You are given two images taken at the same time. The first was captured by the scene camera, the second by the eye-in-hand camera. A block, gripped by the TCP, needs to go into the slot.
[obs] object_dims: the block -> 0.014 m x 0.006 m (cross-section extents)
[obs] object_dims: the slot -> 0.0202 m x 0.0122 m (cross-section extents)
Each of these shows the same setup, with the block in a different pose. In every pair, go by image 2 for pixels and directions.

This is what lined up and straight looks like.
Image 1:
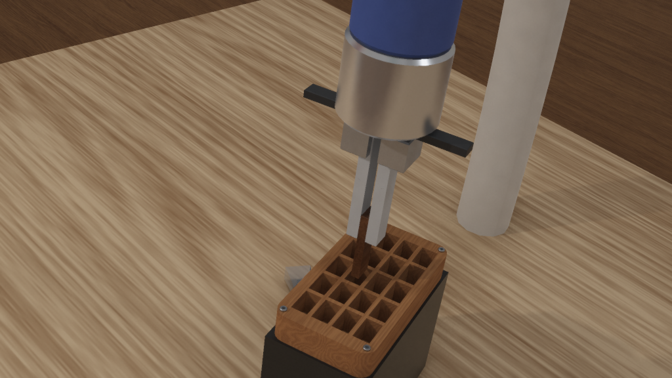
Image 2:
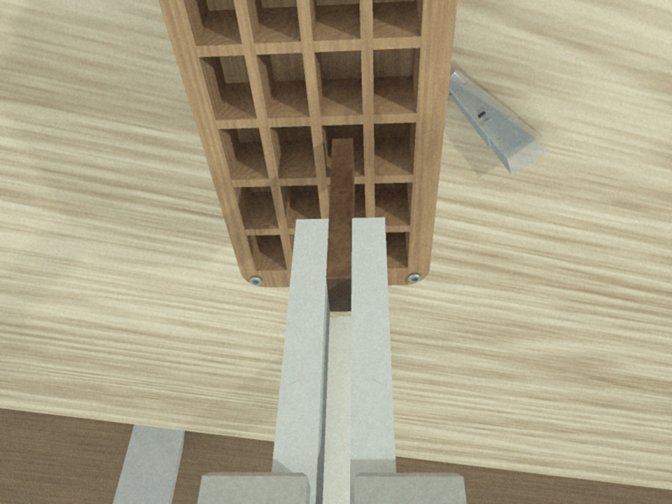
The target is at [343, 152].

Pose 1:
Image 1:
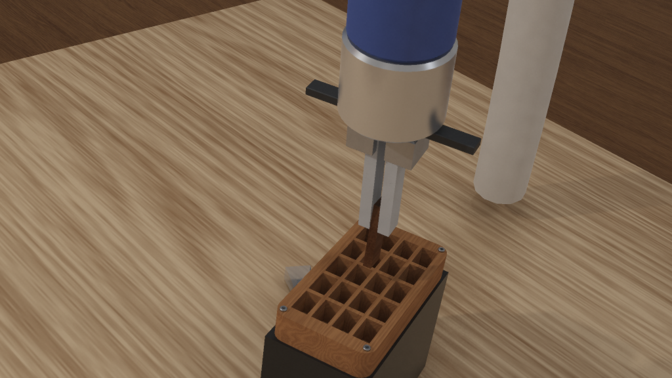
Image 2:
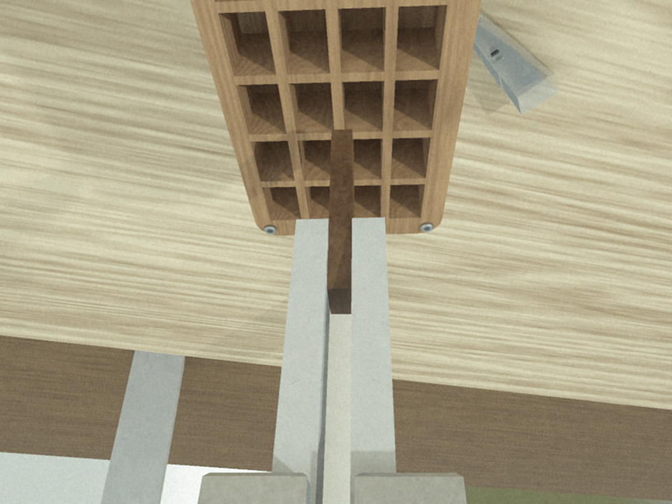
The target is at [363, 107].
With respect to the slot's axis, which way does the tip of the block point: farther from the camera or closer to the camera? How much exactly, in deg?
0.0°
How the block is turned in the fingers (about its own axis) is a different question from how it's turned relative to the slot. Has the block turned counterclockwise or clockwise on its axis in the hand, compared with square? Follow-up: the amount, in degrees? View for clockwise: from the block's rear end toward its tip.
0.0°

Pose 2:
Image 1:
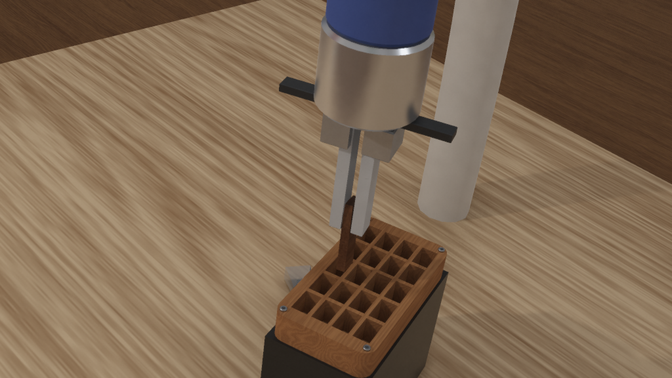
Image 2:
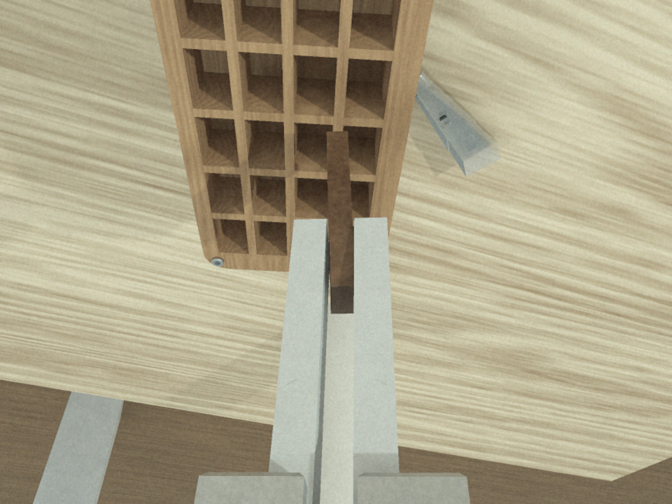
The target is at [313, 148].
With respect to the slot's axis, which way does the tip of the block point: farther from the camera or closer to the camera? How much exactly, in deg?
Closer, 4.2°
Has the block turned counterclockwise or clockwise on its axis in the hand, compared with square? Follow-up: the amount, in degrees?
Clockwise, 4.0°

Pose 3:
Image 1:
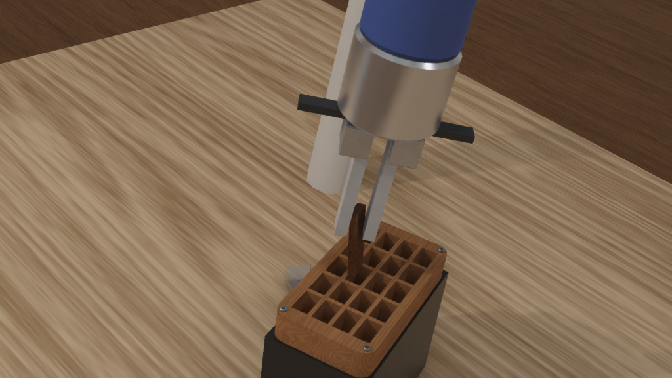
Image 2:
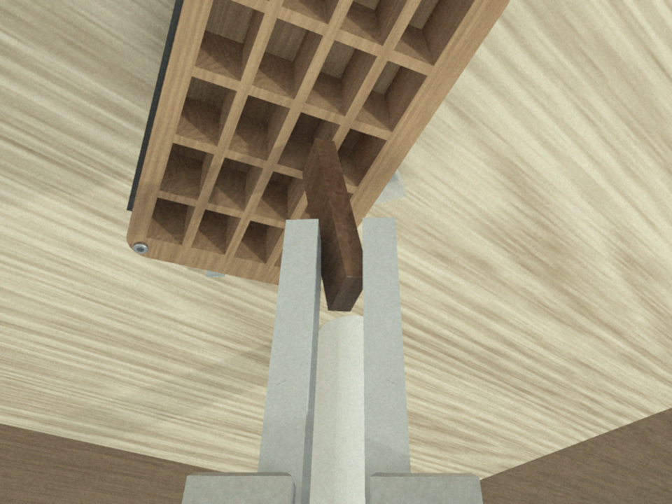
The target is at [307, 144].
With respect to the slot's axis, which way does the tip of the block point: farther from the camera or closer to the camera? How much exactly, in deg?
Closer, 0.3°
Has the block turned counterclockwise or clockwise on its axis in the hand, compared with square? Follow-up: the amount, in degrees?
Clockwise, 22.0°

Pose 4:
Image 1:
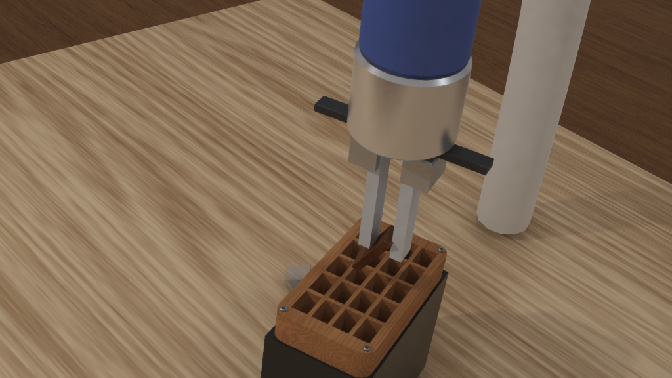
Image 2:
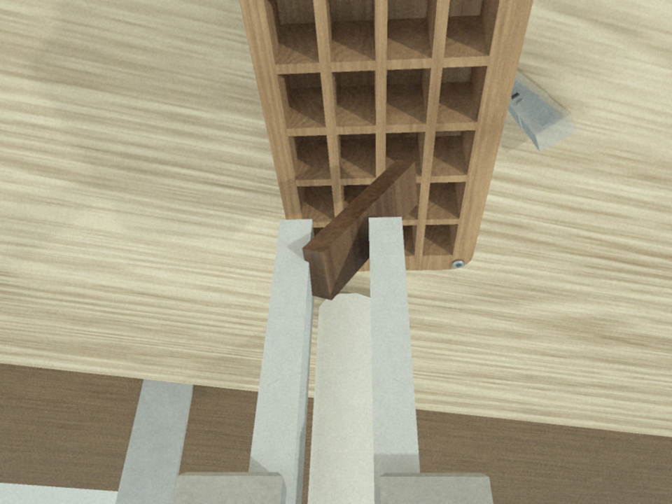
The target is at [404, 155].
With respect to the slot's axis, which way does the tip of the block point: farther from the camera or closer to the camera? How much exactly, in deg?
Farther, 21.6°
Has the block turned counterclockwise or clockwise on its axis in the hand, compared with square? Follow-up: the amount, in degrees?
Counterclockwise, 5.6°
